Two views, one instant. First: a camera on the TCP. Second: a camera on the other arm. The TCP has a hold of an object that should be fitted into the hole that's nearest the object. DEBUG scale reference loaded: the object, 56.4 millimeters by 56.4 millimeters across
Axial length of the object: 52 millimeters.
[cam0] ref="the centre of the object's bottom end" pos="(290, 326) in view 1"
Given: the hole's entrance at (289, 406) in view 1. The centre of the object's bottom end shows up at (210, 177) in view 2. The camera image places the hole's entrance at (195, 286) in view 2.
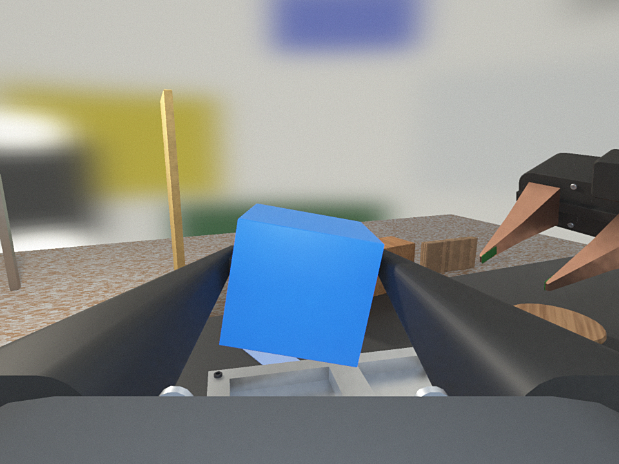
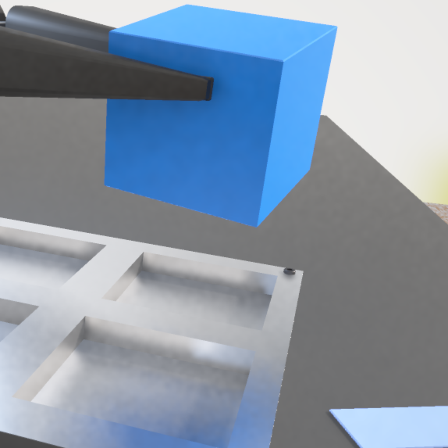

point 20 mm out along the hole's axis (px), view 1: (288, 370)
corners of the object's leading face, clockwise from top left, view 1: (241, 296), (342, 313), (357, 368), (219, 345)
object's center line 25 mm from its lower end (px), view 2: (218, 110)
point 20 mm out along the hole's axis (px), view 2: (202, 237)
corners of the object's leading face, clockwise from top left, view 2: (104, 186), (174, 139), (309, 170), (256, 228)
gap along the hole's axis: 43.0 mm
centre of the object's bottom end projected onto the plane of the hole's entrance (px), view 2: (196, 287)
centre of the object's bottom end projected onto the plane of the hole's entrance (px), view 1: (291, 405)
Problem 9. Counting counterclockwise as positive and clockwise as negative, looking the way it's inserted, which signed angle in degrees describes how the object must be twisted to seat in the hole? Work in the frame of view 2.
12°
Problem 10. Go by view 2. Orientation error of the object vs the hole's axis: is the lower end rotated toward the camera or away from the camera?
away
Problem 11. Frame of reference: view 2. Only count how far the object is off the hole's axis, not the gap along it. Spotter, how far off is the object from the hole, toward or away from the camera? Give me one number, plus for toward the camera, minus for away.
+1.2 mm
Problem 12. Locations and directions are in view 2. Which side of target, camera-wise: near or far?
Near.
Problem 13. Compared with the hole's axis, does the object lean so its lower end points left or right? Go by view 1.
left
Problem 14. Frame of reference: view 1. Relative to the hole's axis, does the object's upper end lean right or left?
right
